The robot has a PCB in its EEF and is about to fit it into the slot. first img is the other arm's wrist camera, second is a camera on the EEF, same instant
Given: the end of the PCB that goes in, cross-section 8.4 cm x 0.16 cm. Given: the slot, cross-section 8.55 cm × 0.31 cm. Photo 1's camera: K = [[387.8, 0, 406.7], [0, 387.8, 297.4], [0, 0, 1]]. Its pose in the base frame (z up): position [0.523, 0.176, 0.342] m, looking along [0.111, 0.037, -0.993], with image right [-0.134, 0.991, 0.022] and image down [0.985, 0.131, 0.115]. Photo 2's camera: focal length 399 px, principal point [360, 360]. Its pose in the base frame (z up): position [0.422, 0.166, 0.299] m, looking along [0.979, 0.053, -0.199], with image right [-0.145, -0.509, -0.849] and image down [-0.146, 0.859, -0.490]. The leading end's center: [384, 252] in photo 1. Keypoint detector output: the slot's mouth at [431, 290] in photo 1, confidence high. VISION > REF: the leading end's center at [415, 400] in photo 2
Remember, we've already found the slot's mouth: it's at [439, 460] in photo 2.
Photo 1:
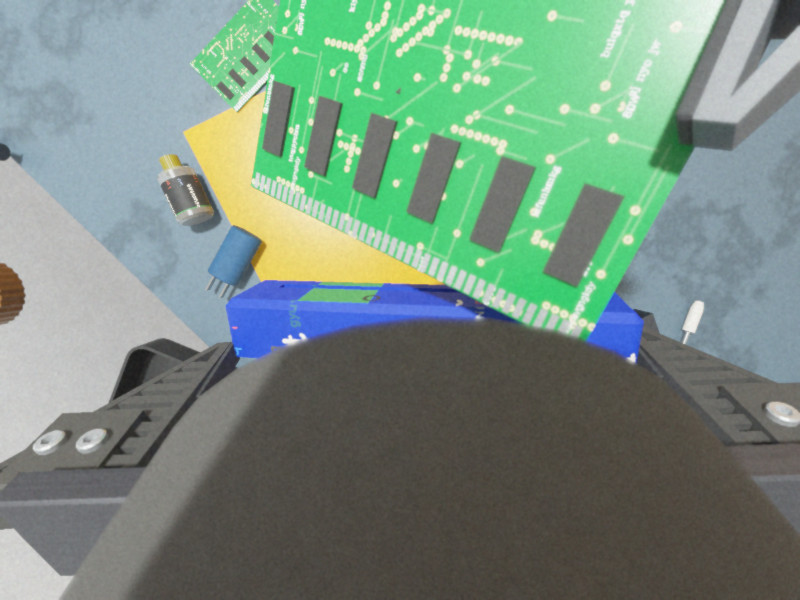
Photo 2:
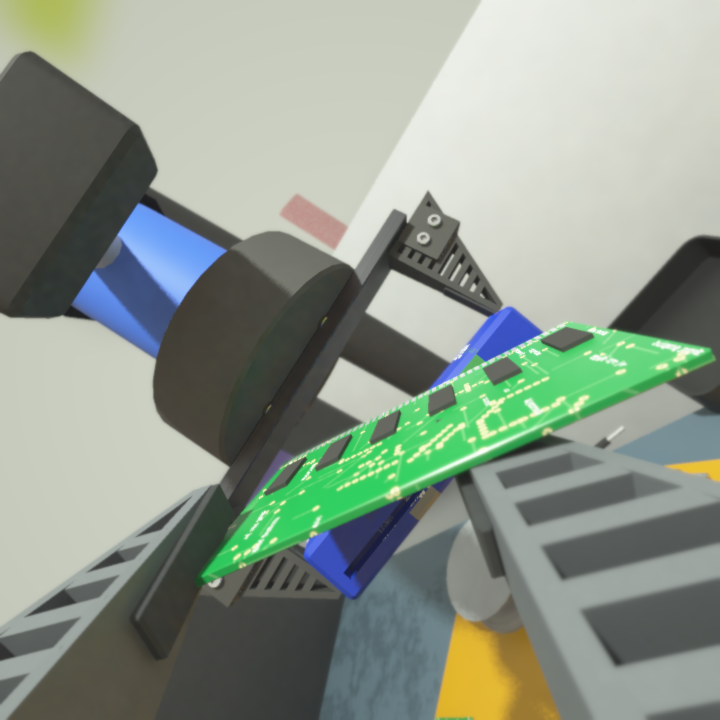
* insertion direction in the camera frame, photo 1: [0.03, 0.95, 0.32]
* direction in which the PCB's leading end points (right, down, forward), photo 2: [0.18, -0.16, 0.97]
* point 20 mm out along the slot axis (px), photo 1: [430, 213]
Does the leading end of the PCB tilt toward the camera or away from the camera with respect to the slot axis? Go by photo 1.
away
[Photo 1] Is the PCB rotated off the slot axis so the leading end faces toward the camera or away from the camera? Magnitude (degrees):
3 degrees away
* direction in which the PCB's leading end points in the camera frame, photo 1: [-0.30, 0.88, 0.36]
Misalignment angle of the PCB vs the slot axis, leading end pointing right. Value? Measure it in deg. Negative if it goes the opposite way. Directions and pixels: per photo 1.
-19
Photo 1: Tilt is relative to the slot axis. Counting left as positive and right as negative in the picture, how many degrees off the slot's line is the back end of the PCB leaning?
-19°
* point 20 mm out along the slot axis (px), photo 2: [459, 472]
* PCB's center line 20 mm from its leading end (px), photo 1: [413, 156]
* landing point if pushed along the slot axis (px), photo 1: [387, 315]
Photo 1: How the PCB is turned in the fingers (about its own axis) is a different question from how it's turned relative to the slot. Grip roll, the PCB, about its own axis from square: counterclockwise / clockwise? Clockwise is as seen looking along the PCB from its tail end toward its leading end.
counterclockwise
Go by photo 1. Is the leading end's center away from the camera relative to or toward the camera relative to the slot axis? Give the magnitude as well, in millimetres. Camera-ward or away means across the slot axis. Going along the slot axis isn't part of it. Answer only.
17.5 mm toward
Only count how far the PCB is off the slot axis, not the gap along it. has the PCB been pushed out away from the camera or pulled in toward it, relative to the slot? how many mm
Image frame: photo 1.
pulled in toward the camera, 17.5 mm
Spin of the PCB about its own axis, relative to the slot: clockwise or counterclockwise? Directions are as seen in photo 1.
clockwise
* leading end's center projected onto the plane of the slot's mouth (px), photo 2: [407, 400]
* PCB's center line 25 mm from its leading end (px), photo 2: [410, 430]
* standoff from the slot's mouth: 14.2 mm
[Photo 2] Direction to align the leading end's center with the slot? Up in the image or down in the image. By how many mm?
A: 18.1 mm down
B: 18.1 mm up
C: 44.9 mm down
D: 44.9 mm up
A
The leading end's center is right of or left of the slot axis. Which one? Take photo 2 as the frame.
left
